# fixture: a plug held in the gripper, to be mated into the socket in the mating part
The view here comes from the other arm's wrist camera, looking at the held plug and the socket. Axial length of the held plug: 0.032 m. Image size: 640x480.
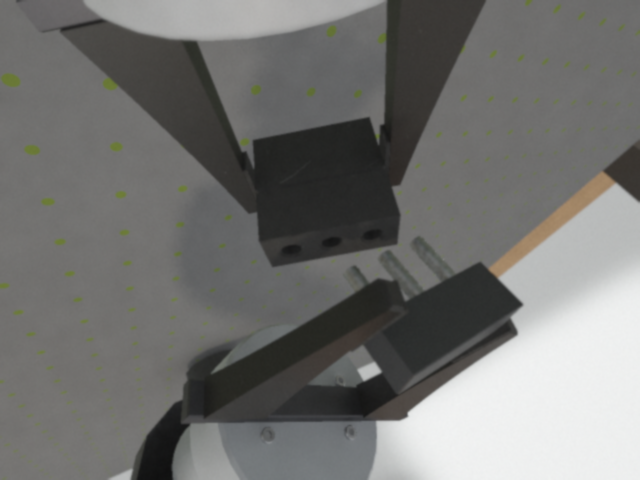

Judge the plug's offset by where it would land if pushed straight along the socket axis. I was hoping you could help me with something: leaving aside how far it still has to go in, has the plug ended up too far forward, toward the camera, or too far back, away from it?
back

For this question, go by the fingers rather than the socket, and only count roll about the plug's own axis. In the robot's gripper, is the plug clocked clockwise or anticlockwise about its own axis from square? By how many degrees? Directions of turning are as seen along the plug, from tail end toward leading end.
29 degrees anticlockwise

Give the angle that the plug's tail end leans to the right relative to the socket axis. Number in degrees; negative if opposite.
23

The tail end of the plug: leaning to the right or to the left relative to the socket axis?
Right

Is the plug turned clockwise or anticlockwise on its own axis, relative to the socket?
Clockwise

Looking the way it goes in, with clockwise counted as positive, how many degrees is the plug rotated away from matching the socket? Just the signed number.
+16

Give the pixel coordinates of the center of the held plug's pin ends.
(384, 255)

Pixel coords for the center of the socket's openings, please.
(332, 244)

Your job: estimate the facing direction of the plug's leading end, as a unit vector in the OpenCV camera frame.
[-0.51, -0.70, 0.50]

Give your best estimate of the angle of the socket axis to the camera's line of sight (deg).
59

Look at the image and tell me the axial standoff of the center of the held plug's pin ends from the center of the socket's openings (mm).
6

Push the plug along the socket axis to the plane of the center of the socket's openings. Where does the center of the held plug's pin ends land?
(379, 239)

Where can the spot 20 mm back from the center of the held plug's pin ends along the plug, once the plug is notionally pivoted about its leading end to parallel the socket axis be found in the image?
(402, 321)
